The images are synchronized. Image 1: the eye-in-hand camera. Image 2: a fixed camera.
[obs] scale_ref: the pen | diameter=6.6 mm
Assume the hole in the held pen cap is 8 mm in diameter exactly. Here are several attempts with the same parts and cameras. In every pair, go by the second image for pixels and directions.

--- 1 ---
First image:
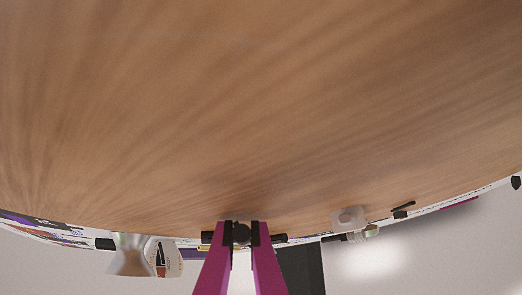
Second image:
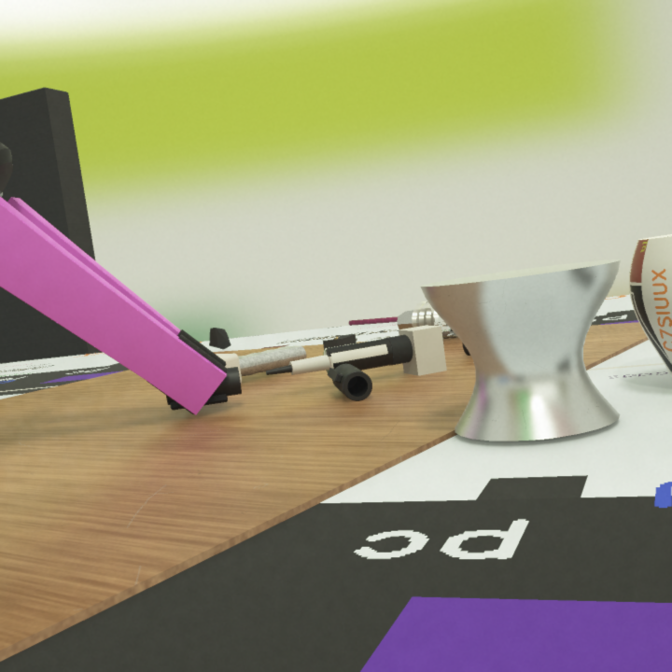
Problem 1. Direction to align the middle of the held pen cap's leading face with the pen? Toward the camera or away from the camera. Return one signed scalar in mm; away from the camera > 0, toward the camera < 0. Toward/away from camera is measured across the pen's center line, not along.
1.3

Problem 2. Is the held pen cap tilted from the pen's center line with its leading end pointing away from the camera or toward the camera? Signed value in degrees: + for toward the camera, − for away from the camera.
10
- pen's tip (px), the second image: (266, 372)

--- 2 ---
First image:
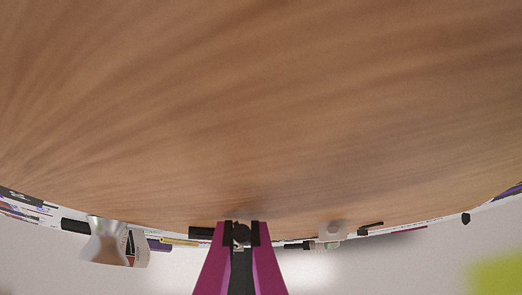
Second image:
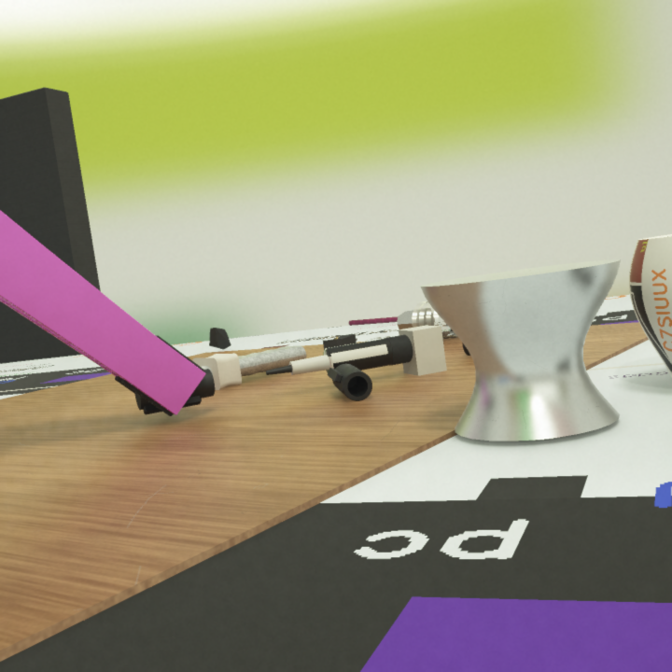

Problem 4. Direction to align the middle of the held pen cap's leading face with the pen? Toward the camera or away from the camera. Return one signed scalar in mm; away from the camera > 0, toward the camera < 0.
-0.3

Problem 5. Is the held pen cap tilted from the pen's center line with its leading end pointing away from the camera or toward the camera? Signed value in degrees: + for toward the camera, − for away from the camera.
-5
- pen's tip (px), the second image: (266, 372)

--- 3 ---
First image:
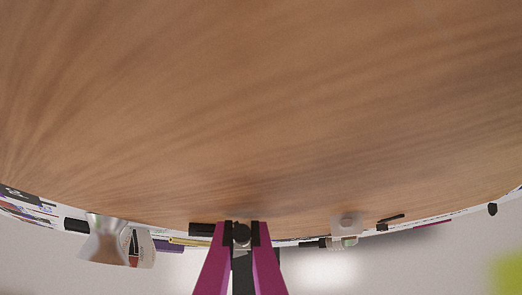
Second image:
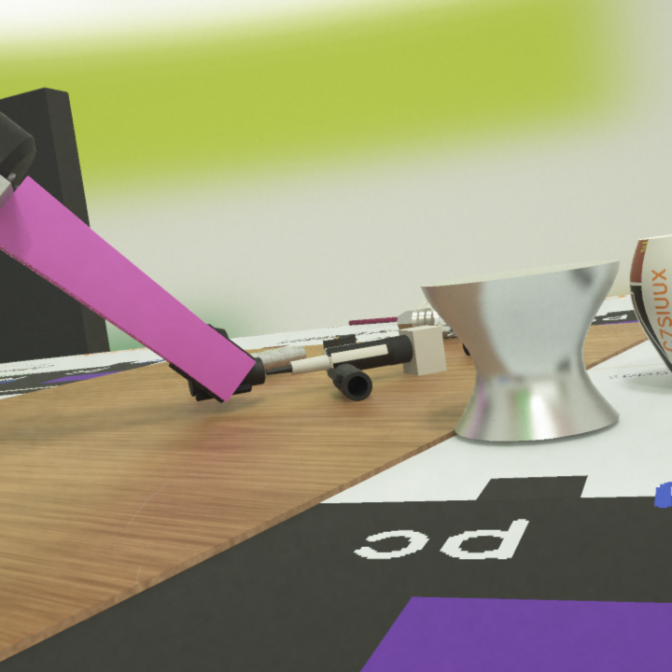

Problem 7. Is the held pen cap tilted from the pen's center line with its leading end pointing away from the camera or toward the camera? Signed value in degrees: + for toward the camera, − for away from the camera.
0
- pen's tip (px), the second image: (266, 372)

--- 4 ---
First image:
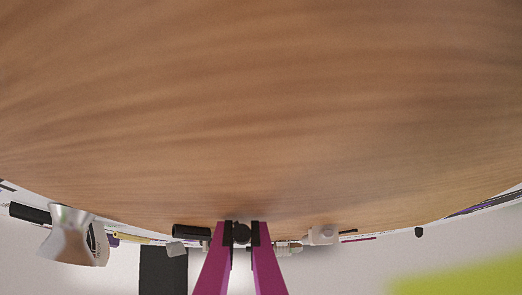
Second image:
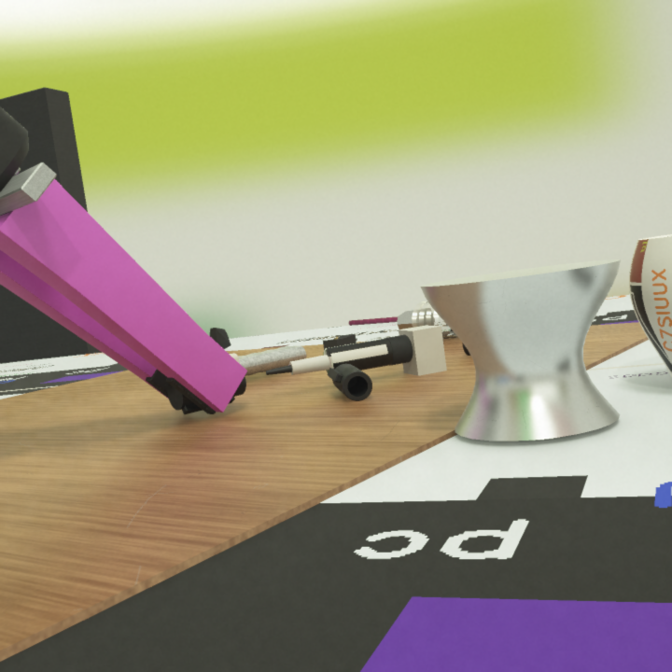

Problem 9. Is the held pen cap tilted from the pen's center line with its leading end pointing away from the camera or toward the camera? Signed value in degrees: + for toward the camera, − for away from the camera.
-22
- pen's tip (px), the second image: (266, 372)
